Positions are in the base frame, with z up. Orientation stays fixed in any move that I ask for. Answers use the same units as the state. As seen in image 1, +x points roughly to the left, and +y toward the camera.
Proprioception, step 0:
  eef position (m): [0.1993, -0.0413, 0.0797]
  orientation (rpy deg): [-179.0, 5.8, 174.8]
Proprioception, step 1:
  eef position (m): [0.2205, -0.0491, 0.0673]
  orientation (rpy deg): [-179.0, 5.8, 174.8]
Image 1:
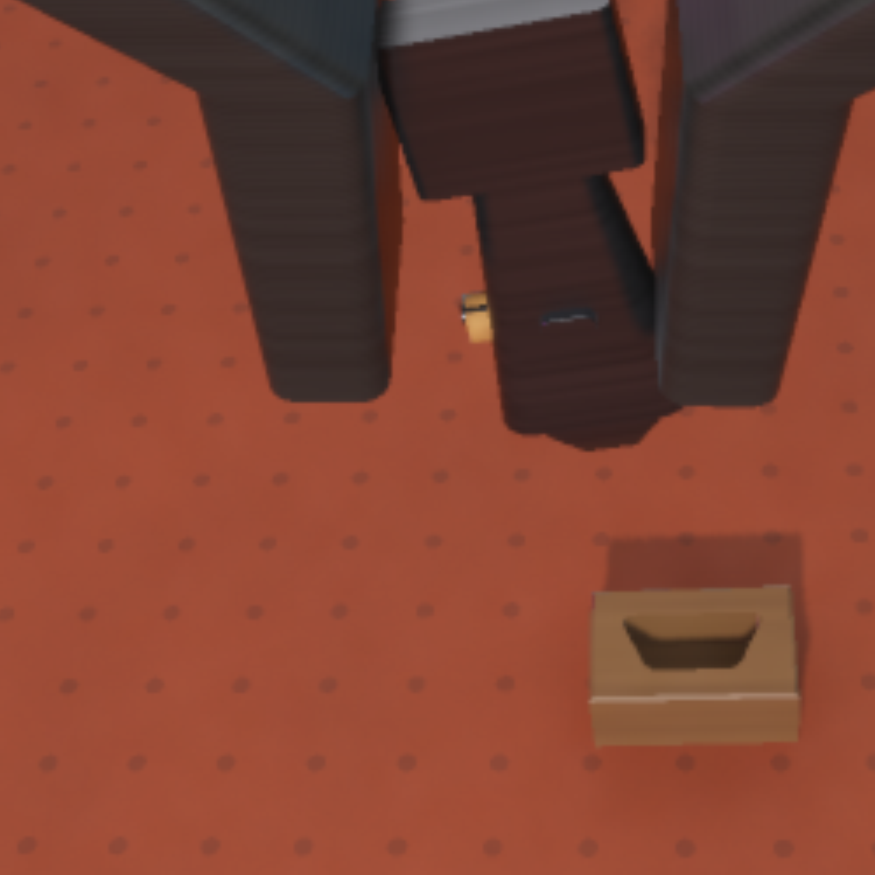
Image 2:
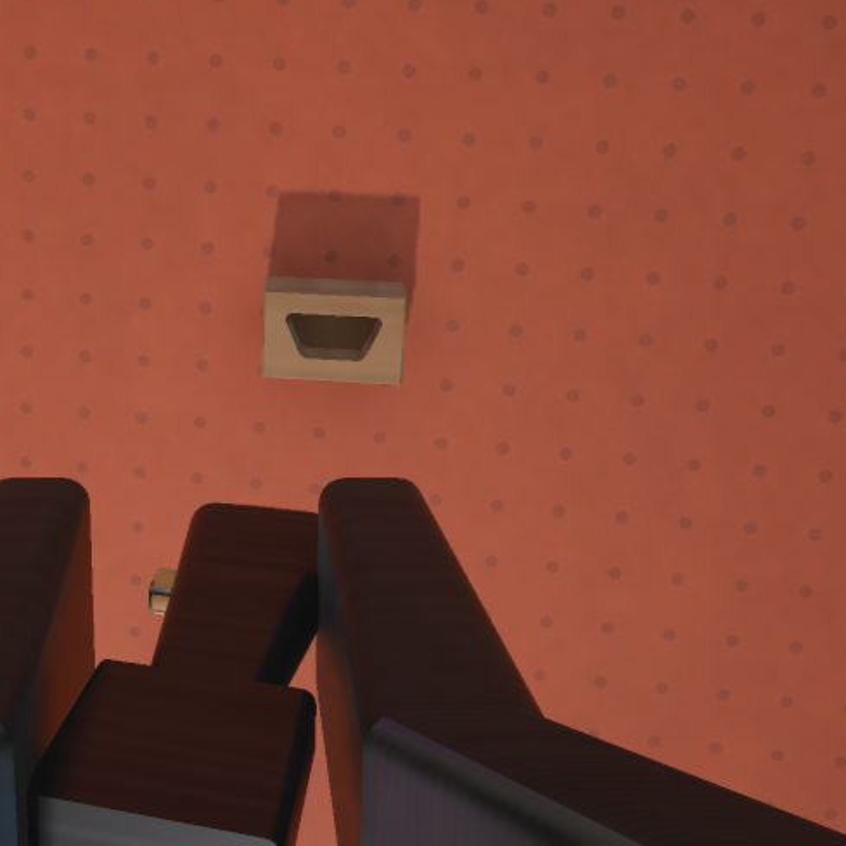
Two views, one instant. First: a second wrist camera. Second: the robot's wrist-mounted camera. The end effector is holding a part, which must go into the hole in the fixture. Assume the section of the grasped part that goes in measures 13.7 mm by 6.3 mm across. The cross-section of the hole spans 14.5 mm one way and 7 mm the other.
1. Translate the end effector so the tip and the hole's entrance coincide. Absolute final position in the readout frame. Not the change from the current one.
[0.2139, -0.0563, 0.0245]

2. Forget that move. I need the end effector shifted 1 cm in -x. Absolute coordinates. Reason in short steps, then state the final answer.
Now at [0.2205, -0.0491, 0.0673]
Move by [-0.0100, 0.0000, 0.0000]
x: 0.2205 - 0.0100 = 0.2105
y: -0.0491 + 0.0000 = -0.0491
z: 0.0673 + 0.0000 = 0.0673
So: [0.2105, -0.0491, 0.0673]
